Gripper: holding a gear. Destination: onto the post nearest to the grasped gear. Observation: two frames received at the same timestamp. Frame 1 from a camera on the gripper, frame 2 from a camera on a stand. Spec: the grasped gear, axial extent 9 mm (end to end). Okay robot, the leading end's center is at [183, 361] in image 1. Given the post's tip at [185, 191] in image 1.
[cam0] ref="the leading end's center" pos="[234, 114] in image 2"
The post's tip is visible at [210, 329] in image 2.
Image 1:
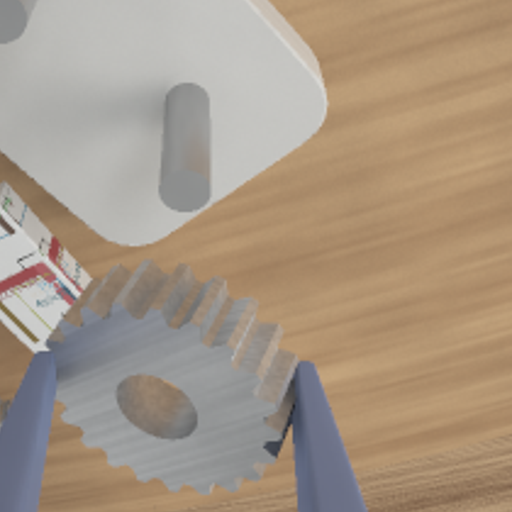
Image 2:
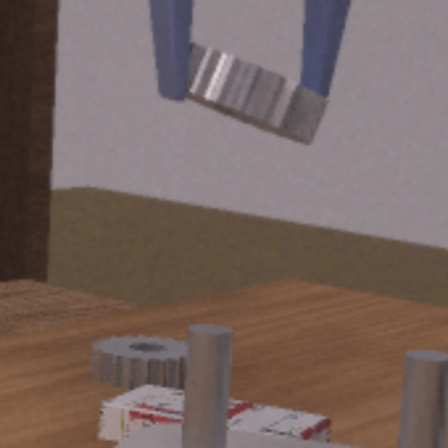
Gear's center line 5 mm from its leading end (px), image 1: [169, 385]
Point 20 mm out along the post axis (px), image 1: [182, 263]
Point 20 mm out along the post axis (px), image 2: [216, 236]
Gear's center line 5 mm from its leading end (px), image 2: [244, 91]
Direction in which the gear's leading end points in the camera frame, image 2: [-0.38, 0.92, 0.07]
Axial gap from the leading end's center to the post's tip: 46 mm
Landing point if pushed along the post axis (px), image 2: [221, 334]
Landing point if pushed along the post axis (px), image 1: [188, 169]

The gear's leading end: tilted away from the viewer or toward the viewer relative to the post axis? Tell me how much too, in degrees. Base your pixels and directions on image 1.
Away, 4°

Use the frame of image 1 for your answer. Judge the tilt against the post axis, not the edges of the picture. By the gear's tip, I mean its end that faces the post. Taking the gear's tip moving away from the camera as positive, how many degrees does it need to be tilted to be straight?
-4°

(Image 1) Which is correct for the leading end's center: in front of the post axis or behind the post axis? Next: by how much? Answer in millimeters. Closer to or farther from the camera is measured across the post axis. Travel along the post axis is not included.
In front, 5 mm

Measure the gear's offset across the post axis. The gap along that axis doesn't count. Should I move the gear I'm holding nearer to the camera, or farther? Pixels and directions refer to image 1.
I should move it farther.

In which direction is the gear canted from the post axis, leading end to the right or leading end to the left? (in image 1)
Right

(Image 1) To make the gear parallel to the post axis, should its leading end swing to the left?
Yes

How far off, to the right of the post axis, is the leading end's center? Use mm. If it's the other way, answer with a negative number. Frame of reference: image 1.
0

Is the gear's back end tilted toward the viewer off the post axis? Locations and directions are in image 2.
No

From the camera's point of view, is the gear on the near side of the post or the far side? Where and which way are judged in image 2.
The near side.

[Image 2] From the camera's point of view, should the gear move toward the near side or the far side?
Toward the far side.
